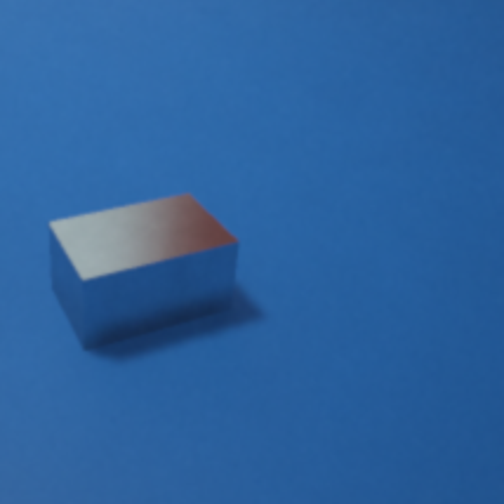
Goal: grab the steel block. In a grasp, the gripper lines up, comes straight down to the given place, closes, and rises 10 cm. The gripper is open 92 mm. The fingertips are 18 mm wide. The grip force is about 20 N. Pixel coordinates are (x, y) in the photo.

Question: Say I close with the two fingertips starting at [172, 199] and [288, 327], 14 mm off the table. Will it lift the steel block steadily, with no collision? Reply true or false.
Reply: true
